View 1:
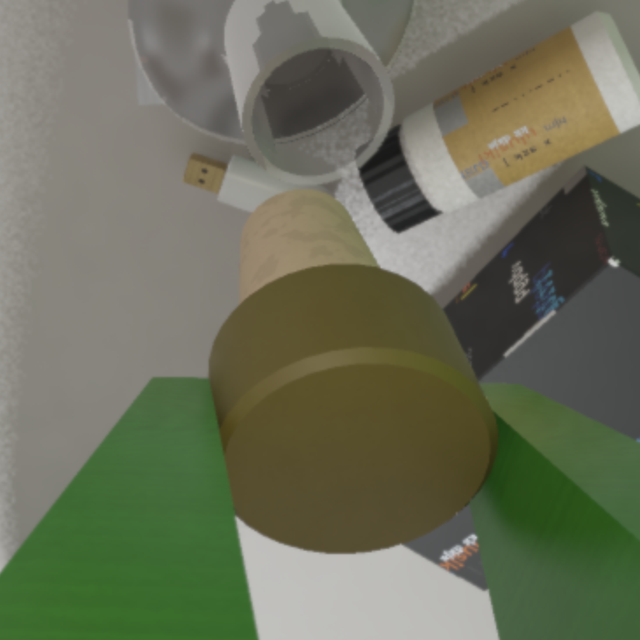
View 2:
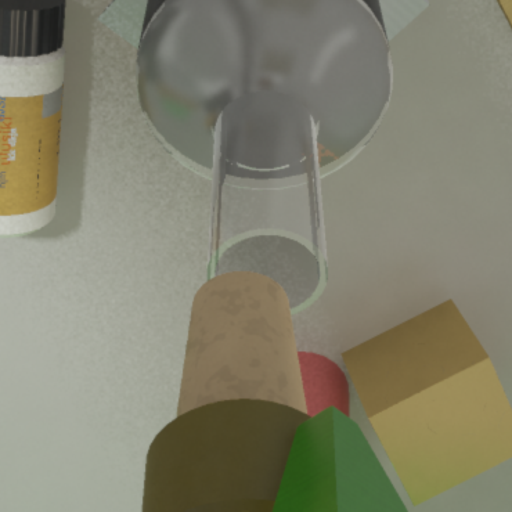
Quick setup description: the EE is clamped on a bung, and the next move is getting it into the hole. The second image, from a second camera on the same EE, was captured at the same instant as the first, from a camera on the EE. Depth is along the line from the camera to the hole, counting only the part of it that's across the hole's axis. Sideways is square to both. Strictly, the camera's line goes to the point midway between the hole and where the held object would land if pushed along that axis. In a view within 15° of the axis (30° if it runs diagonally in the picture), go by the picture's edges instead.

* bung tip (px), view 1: (296, 241)
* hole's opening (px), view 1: (317, 115)
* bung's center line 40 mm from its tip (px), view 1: (342, 423)
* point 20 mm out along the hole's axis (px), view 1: (339, 168)
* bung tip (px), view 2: (240, 307)
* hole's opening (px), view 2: (267, 275)
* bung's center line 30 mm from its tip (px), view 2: (242, 460)
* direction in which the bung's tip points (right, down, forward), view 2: [-0.04, -0.55, 0.84]
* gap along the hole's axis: 19.4 mm
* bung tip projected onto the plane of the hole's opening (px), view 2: (241, 230)
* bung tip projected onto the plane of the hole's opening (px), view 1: (281, 184)

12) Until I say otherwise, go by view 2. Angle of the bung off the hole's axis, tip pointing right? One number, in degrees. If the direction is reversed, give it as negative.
-1

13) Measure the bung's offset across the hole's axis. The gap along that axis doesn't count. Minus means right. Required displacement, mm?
-4.7 mm

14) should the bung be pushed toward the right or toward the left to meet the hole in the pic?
toward the right

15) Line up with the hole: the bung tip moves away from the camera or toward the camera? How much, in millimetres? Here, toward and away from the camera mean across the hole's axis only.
away, 11.0 mm

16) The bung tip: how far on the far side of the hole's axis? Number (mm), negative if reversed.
-11.0

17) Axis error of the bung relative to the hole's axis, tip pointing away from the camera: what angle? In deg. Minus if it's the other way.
0
